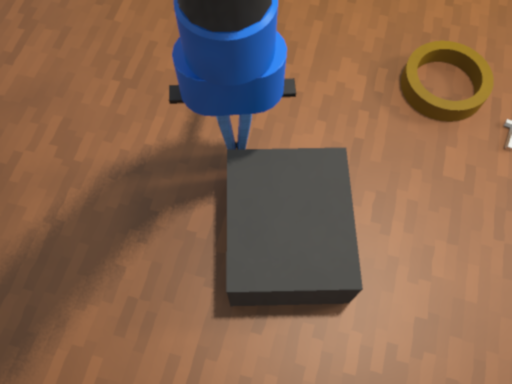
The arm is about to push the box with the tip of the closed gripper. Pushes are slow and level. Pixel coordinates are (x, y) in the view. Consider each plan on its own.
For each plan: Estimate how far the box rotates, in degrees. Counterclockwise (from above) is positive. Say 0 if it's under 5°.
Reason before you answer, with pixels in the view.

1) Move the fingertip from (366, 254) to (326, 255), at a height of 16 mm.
Center of mass: (288, 226)
Looking along the push, its line passes 26 mm left of the center of mass.
Pushing on the left turns it clockwise.
Answer: -8

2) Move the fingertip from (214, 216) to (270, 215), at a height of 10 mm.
Center of mass: (288, 226)
Looking along the push, its line passes 21 mm left of the center of mass.
Pushing on the left turns it clockwise.
Answer: -11
